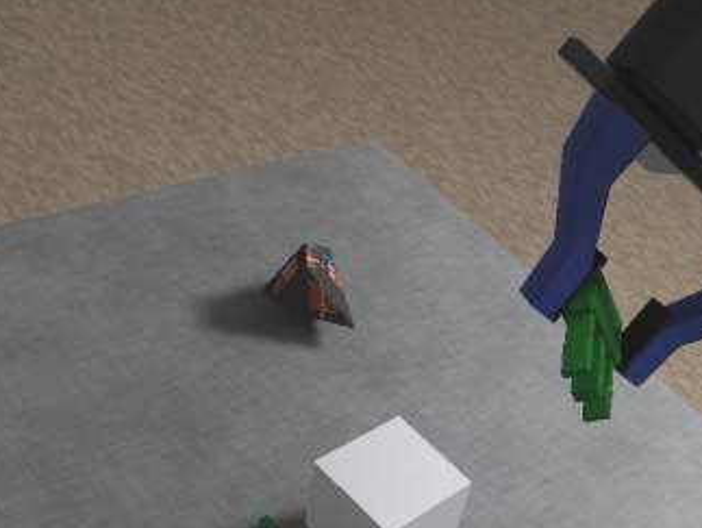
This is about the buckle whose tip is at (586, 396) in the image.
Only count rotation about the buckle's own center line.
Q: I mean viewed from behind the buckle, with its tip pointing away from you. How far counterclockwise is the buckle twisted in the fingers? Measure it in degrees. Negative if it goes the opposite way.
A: 25

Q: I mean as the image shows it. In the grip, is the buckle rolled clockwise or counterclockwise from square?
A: clockwise
